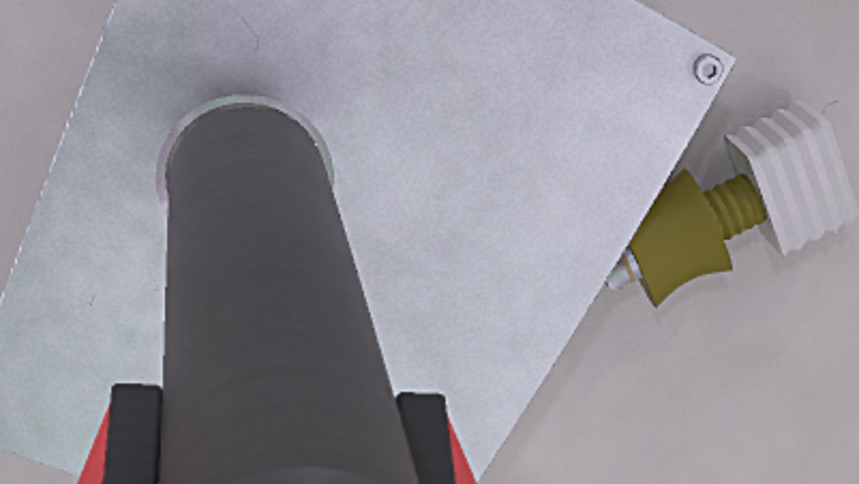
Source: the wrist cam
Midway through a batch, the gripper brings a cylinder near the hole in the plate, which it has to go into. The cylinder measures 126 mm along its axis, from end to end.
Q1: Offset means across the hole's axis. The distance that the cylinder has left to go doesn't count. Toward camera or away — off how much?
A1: 6.1 mm toward the camera.

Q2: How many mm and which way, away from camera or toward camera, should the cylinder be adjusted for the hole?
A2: 6.1 mm away from the camera.

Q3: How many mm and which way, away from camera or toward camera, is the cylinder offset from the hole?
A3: 6.1 mm toward the camera.

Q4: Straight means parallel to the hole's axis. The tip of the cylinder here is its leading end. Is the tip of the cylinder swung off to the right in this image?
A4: No.
